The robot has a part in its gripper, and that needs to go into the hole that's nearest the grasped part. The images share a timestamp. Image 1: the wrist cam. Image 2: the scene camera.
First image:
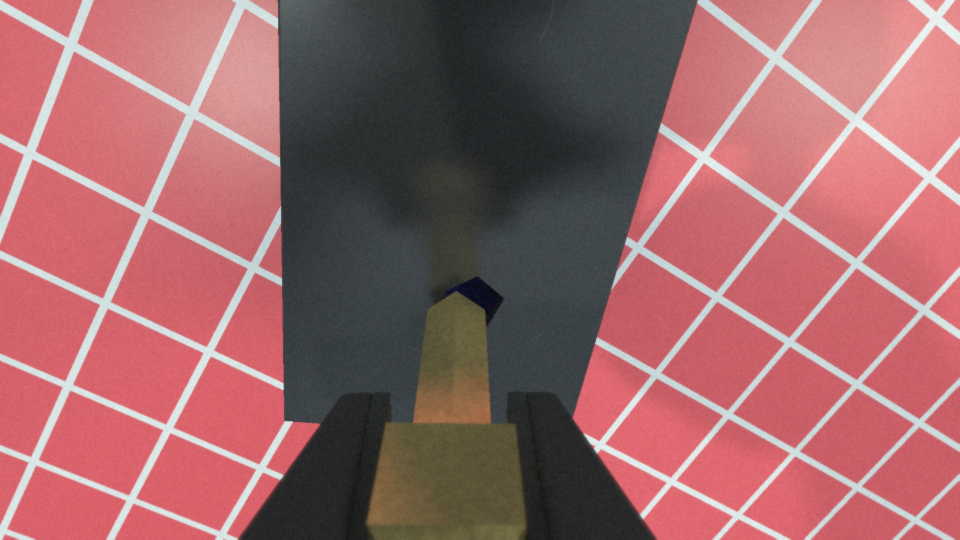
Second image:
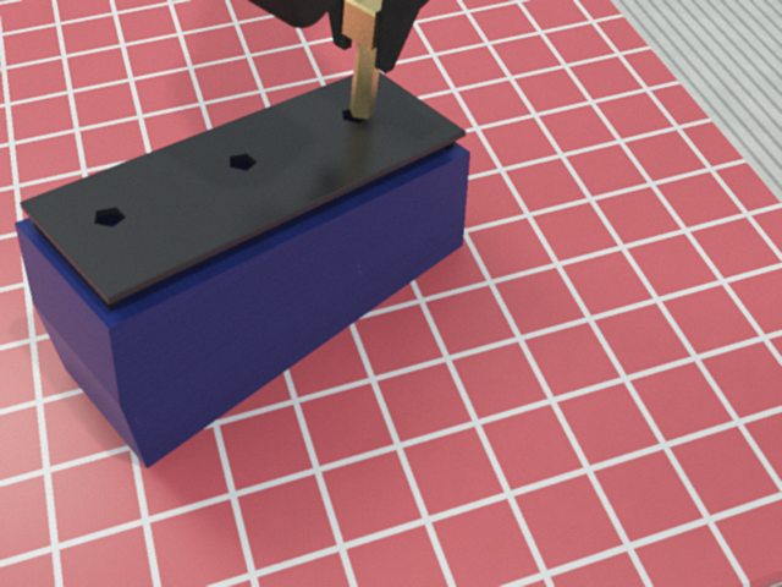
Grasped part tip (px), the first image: [456, 317]
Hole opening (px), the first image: [473, 303]
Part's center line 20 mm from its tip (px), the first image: [453, 389]
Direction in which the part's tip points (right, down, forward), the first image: [-0.02, -0.45, 0.89]
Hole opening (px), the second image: [353, 115]
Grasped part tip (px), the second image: [361, 111]
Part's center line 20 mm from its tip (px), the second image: [366, 69]
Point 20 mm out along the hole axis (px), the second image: [358, 72]
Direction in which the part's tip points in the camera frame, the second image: [-0.11, 0.68, 0.73]
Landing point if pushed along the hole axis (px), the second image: [361, 118]
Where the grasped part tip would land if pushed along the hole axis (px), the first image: [456, 308]

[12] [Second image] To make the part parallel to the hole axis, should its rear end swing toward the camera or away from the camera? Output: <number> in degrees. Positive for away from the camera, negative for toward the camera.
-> 2

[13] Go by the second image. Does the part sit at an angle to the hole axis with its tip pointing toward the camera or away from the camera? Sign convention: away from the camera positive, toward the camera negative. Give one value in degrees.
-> 2

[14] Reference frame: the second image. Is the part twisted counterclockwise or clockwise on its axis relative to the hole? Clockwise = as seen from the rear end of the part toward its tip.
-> Counterclockwise

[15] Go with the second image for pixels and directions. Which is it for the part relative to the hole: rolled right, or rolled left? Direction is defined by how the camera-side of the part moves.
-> Right

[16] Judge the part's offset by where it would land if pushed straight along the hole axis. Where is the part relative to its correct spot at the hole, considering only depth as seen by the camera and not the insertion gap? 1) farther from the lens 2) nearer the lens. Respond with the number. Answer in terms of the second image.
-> 2

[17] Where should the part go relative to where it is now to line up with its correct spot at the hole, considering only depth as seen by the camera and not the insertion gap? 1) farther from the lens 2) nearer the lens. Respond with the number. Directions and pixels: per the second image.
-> 1

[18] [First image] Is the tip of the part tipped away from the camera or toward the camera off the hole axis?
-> Away

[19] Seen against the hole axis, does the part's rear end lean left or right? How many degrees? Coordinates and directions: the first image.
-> 1 degree left
